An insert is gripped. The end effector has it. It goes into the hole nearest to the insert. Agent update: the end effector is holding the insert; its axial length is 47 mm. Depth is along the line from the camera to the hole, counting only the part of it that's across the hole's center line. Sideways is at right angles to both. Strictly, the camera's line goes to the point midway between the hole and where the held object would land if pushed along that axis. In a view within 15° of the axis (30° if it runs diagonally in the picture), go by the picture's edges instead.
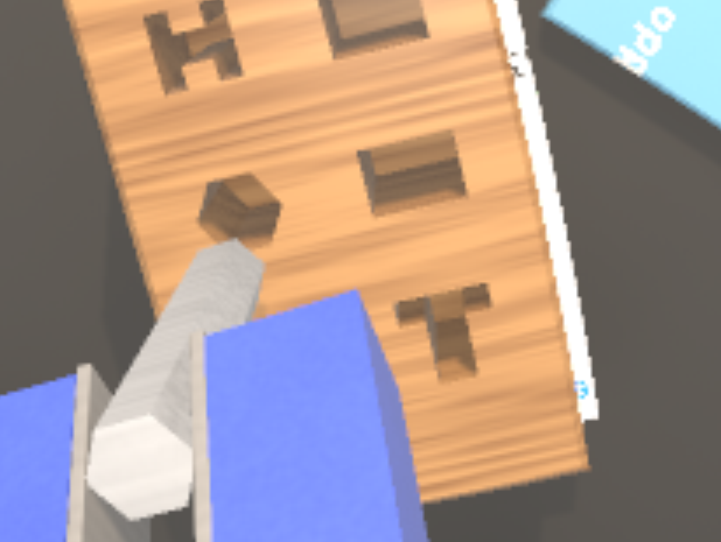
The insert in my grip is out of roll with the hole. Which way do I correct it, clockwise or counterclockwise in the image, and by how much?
Clockwise, by 5°.

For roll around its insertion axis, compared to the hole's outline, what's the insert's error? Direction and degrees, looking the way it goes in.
Counterclockwise 5°

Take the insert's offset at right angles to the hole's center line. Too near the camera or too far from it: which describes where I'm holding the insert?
Too far from it.

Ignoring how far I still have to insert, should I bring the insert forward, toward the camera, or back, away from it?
I should bring it forward.

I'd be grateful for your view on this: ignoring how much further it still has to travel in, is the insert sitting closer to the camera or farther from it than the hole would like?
farther

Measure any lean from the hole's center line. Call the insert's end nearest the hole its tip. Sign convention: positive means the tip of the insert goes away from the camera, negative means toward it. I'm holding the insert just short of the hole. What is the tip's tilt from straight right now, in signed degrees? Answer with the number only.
2
